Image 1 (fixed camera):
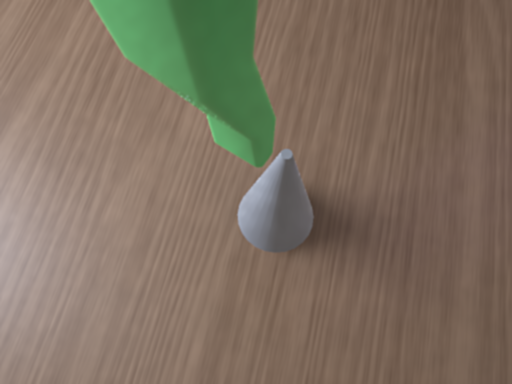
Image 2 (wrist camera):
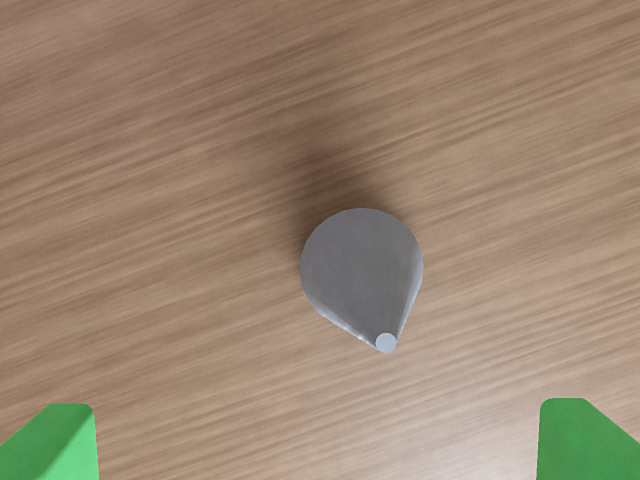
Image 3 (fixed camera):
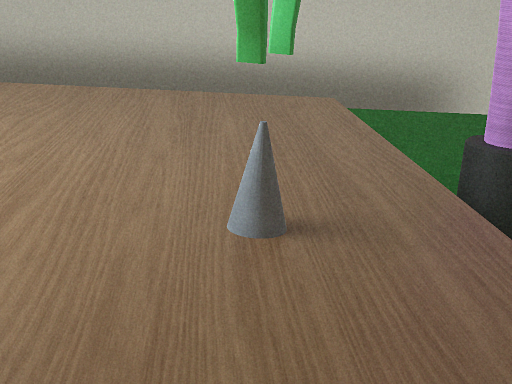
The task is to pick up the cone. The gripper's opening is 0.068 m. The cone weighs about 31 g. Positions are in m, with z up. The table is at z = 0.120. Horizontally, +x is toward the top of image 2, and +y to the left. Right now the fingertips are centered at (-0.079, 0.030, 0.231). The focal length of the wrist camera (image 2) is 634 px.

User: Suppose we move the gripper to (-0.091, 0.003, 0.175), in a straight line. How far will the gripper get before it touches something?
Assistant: All the way

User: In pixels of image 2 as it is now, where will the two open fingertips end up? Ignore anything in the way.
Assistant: (289, 384) and (566, 381)

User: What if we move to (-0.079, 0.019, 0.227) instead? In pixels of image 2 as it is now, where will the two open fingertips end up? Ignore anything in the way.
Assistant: (175, 440) and (597, 436)

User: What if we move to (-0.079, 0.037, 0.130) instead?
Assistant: (186, 290) and (405, 288)
